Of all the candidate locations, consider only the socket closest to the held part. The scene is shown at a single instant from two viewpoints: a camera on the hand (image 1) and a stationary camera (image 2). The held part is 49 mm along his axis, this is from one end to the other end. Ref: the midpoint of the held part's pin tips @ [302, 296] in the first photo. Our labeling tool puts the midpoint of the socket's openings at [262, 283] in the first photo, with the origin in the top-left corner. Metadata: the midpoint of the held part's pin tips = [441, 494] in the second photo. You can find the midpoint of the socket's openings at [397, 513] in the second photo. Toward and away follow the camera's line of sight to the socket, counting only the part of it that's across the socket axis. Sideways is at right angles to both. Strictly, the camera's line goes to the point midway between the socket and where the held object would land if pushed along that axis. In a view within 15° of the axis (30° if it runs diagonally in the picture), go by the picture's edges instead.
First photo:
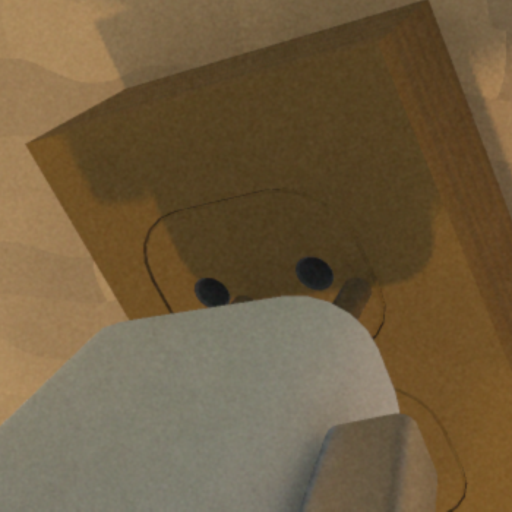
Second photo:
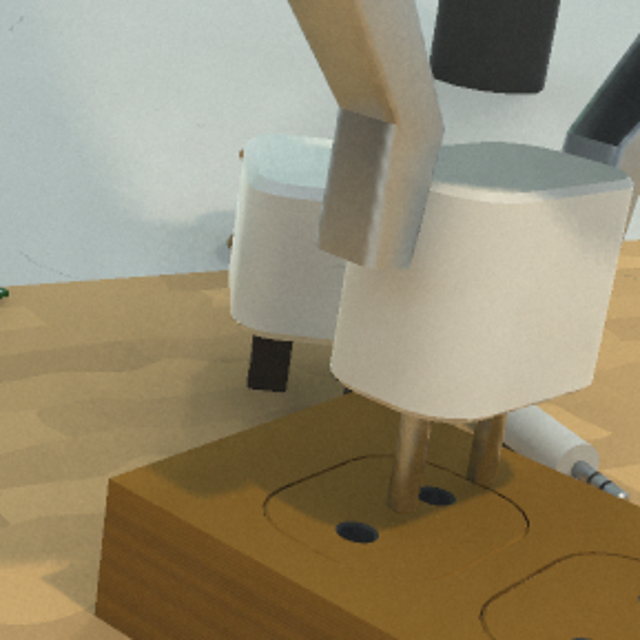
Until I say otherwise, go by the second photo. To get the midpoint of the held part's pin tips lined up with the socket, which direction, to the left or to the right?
Left

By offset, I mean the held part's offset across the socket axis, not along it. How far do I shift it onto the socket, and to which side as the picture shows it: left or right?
6 mm to the left

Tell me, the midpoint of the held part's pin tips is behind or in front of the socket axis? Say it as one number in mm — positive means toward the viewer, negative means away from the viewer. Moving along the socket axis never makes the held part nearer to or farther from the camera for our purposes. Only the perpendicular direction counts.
-5

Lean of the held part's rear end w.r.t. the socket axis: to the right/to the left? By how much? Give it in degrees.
Right, 0.4°

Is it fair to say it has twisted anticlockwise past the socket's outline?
No

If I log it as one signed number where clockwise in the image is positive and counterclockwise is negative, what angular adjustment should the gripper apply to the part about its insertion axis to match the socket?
-3.1°

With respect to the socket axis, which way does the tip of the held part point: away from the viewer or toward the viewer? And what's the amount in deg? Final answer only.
Toward, 2.3°

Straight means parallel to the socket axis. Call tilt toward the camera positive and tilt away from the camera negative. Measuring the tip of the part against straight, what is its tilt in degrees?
+2.3°
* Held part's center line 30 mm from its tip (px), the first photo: [189, 460]
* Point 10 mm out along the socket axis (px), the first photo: [227, 327]
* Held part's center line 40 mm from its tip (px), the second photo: [490, 231]
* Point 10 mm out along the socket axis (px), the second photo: [408, 450]
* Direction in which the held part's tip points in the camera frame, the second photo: [-0.12, 0.95, 0.28]
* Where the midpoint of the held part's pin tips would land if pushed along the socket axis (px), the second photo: [439, 506]
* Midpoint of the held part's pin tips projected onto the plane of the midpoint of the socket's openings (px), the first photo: [307, 288]

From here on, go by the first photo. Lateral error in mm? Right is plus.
6 mm

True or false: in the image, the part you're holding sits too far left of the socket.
False
